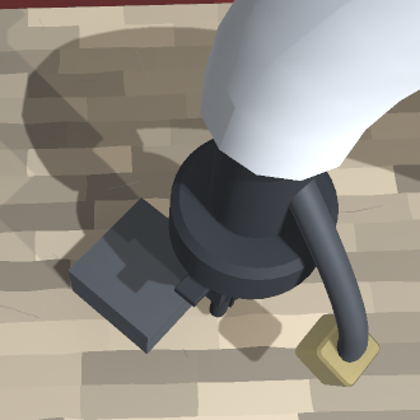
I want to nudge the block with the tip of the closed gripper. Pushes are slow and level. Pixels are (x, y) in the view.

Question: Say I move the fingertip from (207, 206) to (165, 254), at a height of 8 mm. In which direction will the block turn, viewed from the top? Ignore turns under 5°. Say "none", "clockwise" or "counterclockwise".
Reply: none
